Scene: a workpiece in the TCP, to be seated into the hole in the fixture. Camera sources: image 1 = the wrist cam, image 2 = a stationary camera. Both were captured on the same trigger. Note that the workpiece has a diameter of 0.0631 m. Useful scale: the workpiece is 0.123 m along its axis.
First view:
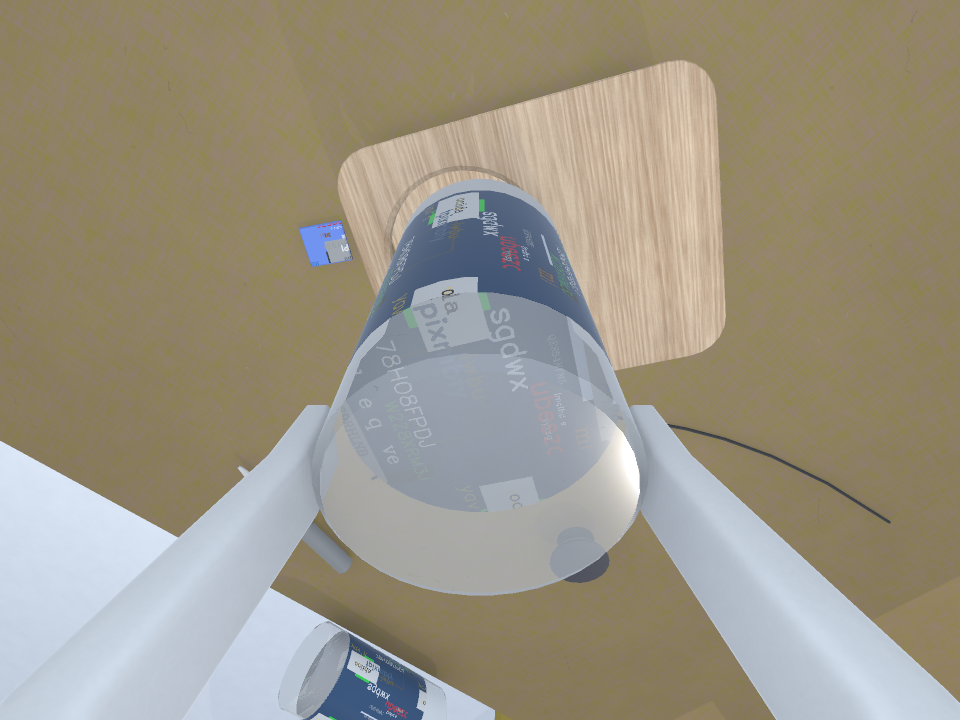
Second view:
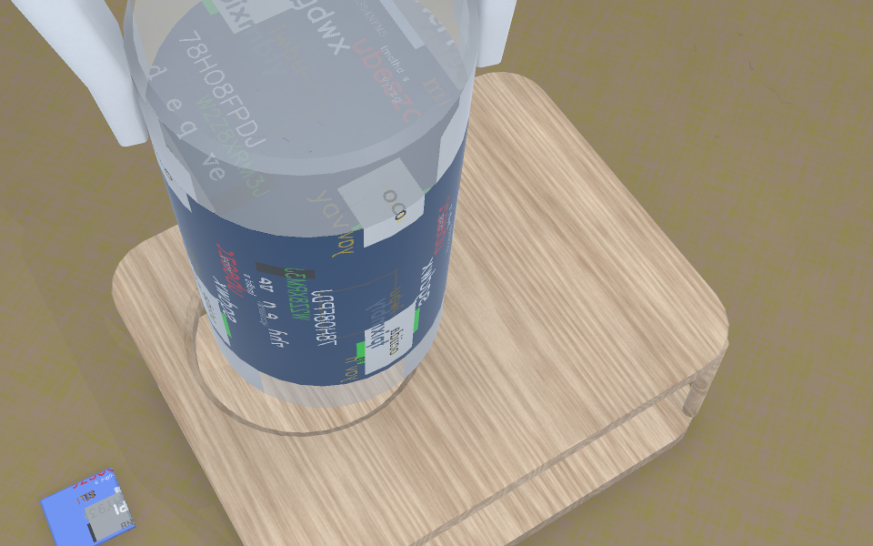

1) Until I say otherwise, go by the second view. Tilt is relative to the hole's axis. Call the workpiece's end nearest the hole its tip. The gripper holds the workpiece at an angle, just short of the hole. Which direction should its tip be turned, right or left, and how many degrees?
Right, 3 degrees
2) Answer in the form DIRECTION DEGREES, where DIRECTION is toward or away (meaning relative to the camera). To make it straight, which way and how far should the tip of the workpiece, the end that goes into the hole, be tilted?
toward 5
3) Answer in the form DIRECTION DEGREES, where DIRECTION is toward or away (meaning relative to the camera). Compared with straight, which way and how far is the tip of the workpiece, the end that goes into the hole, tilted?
away 5
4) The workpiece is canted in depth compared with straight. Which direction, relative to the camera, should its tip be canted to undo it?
Toward the camera
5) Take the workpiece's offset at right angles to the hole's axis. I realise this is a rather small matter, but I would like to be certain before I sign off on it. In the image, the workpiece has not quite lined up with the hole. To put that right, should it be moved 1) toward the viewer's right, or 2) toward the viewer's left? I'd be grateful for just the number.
2
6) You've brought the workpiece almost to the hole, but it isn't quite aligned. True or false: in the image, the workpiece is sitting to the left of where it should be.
False
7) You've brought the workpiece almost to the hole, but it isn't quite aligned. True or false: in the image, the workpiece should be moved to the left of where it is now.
True
